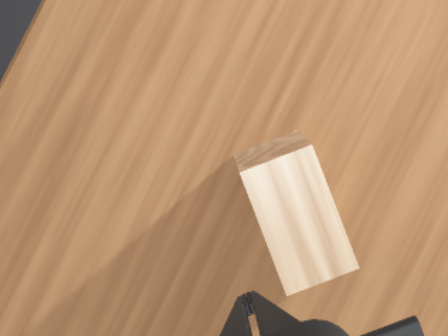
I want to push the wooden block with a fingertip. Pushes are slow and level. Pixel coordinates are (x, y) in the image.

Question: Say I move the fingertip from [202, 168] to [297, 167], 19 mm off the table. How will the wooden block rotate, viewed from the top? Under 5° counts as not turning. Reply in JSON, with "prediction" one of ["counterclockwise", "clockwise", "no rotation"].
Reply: {"prediction": "clockwise"}
